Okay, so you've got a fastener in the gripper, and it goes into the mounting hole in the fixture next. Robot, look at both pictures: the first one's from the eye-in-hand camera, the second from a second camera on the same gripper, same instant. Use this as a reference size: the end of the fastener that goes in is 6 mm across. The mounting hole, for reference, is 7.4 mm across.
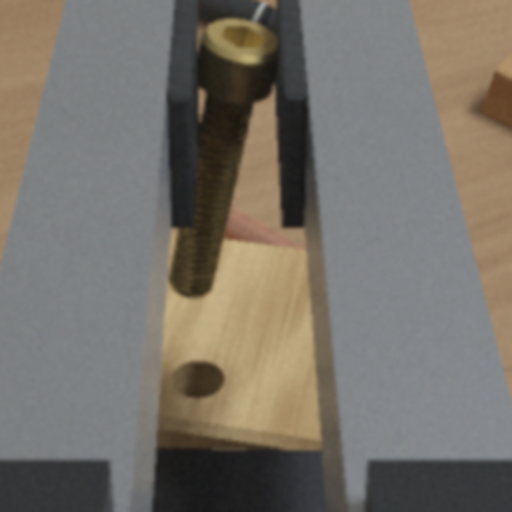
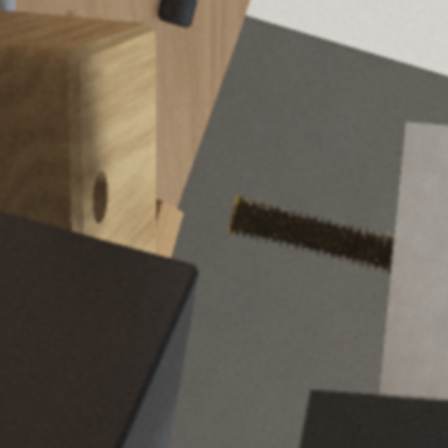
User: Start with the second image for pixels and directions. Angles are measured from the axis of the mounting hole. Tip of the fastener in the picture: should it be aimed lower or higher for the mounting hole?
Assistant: lower
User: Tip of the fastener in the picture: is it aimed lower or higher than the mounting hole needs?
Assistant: higher
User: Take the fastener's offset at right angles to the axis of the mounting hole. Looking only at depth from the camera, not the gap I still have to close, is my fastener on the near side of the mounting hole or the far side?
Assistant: It's on the near side.
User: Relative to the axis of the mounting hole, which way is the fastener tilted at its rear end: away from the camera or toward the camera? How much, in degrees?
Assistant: Away, 5 deg
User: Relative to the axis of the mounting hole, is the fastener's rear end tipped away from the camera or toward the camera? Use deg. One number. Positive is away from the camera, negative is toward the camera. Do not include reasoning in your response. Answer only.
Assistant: 5
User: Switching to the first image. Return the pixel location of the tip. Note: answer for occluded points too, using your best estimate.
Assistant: (190, 284)
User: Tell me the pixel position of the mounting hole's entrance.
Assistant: (198, 378)
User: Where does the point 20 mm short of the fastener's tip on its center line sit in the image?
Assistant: (217, 156)
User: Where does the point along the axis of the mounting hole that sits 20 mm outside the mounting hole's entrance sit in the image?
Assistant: (195, 262)
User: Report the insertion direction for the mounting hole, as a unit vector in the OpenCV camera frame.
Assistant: [0.01, 0.86, 0.52]
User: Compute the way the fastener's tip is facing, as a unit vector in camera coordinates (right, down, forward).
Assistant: [-0.18, 0.84, 0.52]
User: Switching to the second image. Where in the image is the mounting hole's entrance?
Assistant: (100, 197)
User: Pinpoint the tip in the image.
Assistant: (233, 214)
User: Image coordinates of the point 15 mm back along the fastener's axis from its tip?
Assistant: (340, 241)
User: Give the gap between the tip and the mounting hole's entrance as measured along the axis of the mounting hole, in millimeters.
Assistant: 18.7 mm
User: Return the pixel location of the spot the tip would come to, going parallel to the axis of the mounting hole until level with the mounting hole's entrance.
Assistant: (94, 202)
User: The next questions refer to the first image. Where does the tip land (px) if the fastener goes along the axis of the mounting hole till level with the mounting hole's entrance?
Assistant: (193, 393)
